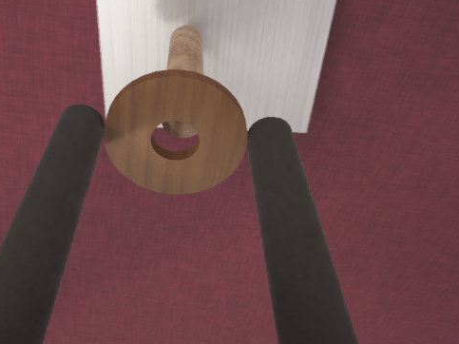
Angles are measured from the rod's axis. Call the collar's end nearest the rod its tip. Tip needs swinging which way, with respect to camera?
Away from the camera.
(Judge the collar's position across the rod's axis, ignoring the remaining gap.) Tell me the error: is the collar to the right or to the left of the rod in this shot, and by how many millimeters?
To the left, 1.9 millimeters
